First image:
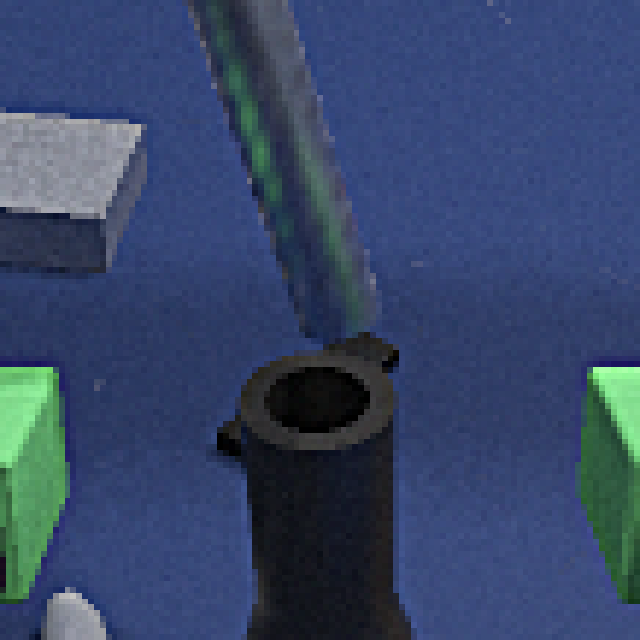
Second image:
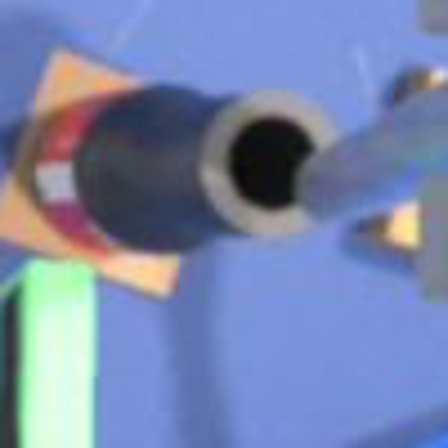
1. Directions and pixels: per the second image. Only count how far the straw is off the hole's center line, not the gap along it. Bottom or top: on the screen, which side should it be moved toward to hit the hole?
top
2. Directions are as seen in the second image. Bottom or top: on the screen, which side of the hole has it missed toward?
bottom
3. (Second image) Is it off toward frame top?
No
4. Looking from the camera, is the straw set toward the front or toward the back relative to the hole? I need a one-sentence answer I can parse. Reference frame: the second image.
It is set toward the back.
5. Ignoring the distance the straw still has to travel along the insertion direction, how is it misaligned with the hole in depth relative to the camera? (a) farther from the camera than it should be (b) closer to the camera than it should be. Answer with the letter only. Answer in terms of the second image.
a
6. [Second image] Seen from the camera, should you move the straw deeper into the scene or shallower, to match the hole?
Shallower
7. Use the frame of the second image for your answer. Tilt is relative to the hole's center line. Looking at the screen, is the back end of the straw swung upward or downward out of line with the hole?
upward
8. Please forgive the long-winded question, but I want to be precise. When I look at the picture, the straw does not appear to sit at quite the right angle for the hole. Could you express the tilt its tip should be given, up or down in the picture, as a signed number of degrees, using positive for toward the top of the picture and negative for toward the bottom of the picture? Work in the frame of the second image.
+3°
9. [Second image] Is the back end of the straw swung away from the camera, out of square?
No
